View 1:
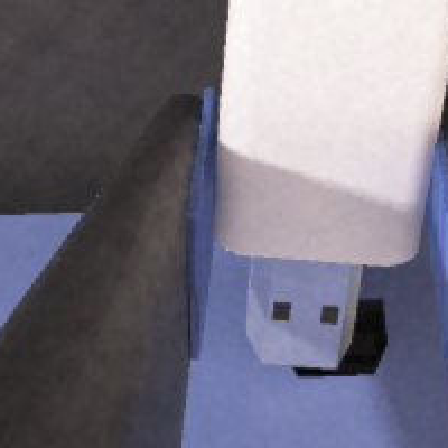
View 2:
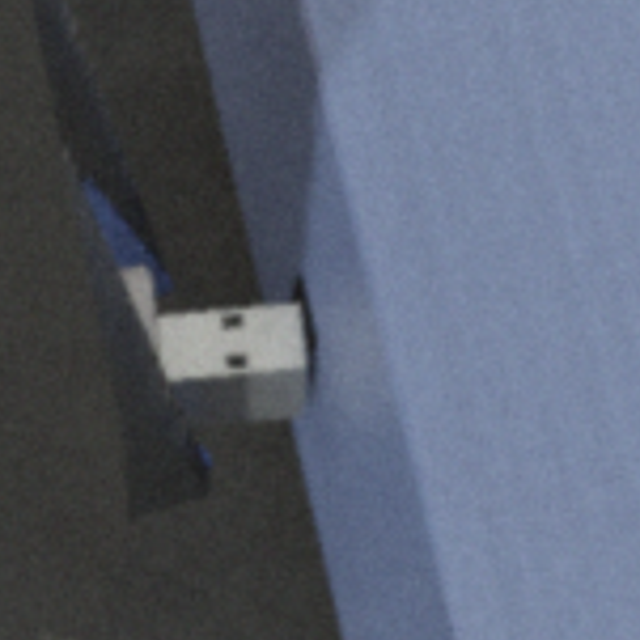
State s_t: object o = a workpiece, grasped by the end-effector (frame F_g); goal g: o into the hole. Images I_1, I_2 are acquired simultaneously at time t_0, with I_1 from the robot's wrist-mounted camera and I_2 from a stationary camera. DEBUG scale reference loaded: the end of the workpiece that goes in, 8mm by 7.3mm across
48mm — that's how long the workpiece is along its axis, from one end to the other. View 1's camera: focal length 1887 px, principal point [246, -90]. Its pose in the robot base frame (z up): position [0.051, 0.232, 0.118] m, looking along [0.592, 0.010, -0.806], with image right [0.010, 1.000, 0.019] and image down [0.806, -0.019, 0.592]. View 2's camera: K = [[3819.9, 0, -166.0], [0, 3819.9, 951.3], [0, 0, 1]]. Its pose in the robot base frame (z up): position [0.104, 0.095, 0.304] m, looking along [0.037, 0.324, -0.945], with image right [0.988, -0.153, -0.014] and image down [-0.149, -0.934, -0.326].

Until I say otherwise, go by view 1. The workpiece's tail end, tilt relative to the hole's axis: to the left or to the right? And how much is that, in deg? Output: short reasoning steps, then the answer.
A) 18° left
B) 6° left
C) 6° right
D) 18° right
Tip at [298, 333]
20 mm back along its center line: [324, 128]
If it were straight, that would be at [295, 140]
The difference has a component of 29.6 px to the right
At about 14.26 px/mm, that's 29.6 / 14.26 = 2.1 mm
Its tail end leans asin(2.1 / 20) = 6° that way, so its tip points to the left
=> C
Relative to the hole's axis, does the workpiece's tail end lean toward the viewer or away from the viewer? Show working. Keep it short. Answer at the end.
Tip at [298, 333]
20 mm back along its center line: [324, 128]
If it were straight, that would be at [295, 140]
The difference has a component of 13.5 px away from the viewer
At about 9.81 px/mm, that's 13.5 / 9.81 = 1.4 mm
Its tail end leans asin(1.4 / 20) = 4° that way, so its tip points toward the viewer
=> Away
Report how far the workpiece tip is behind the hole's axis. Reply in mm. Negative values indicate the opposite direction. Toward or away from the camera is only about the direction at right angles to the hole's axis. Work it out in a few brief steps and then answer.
View 1: tip at [298, 333], hole at [333, 337]
View 2: tip at [302, 353], hole at [305, 324]
Let g be the gap along the axis, d the offset away from view 1's camera, and s the offset to the right in view 1
s ≈ -2.7 mm
In view 1 it looks 0.3 mm out along the axis: 0.65 g + 0.76 d + 0.01 s = 0.3
In view 2 it looks 0.5 mm out along the axis: 0.98 g + 0.17 d + 0.08 s = 0.5
Solving: g = 0.8 mm, d = -0.2 mm
=> -0.2
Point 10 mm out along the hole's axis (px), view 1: [333, 245]
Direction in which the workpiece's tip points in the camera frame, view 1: [-0.08, 0.84, 0.54]
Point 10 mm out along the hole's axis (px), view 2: [186, 344]
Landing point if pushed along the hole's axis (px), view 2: [311, 352]
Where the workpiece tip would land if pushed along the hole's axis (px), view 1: [298, 339]
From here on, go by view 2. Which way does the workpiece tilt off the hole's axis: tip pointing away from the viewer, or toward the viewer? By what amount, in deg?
Toward, 6°
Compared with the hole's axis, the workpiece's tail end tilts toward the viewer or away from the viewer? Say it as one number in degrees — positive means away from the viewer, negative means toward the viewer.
6
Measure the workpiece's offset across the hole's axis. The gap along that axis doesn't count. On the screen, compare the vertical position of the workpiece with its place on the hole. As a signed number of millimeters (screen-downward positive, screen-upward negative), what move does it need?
-2.3 mm
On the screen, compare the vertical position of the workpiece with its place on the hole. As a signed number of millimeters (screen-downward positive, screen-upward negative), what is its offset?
+2.3 mm
